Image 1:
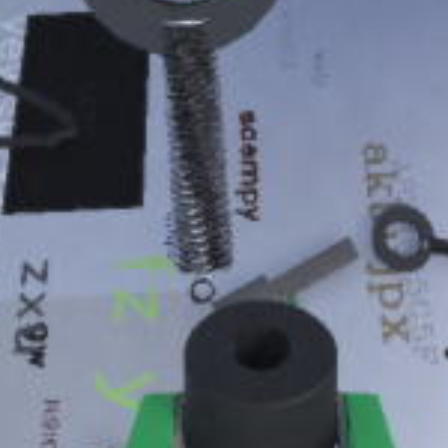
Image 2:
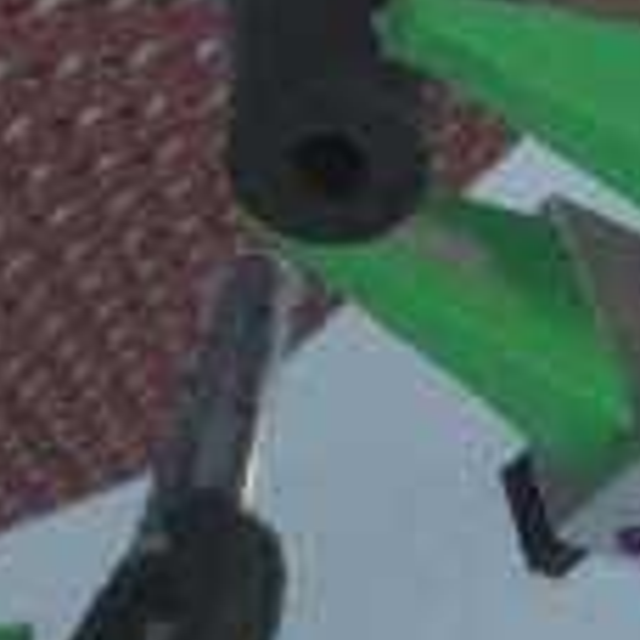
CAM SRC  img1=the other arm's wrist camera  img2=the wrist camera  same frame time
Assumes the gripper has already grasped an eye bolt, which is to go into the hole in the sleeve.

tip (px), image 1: (205,264)
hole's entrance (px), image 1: (260,347)
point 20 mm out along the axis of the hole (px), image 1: (260,211)
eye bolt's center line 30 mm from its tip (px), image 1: (188,44)
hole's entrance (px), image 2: (326,168)
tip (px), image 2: (261,279)
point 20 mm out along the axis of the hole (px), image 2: (326,317)
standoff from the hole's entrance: 10.8 mm
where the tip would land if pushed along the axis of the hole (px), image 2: (265,203)
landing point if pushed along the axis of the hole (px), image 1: (206,335)
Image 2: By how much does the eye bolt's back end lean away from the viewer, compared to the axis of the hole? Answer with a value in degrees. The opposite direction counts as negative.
-1
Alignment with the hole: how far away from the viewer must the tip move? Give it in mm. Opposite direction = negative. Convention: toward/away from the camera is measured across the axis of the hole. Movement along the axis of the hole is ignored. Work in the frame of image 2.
-4.9
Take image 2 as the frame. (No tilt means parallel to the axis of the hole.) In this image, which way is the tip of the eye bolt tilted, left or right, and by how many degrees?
Right, 9 degrees
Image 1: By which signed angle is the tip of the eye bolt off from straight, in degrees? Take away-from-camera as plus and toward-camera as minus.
-8°
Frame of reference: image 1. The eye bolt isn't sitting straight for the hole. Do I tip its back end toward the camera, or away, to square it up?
Toward
